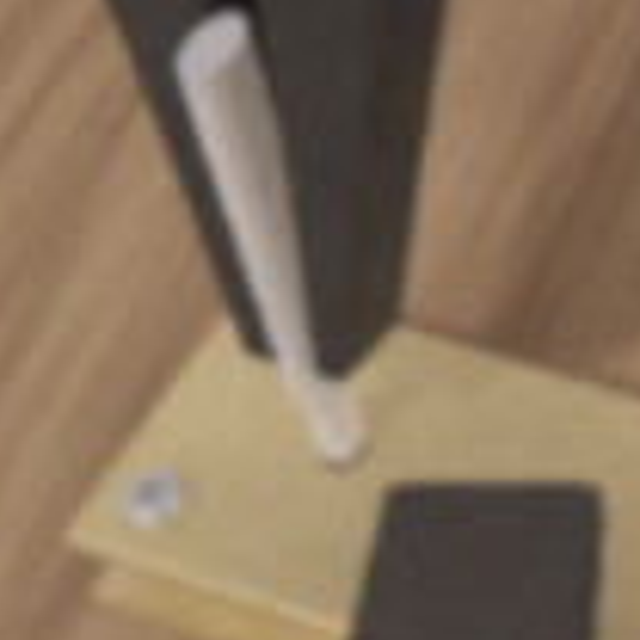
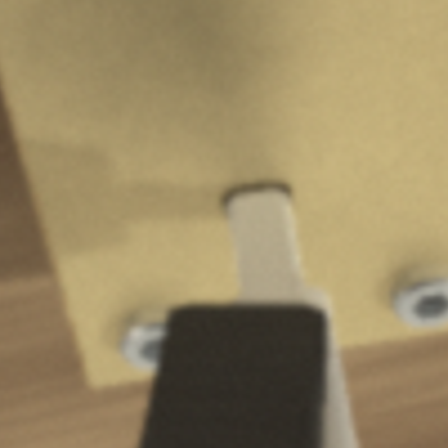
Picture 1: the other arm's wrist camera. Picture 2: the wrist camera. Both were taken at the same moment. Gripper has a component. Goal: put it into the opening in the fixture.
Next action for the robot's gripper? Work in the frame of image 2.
It's lined up and straight, so slide it straight in.
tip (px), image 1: (343, 444)
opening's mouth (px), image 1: (345, 447)
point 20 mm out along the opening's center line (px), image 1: (288, 276)
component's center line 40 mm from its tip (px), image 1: (218, 66)
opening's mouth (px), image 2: (257, 201)
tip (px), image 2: (258, 206)
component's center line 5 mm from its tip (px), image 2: (268, 268)
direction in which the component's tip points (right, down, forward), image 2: [-0.19, -0.79, 0.58]
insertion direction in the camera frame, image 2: [-0.19, -0.79, 0.58]
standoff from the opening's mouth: 0 mm
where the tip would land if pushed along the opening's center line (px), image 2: (257, 201)
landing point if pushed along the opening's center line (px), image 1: (345, 447)
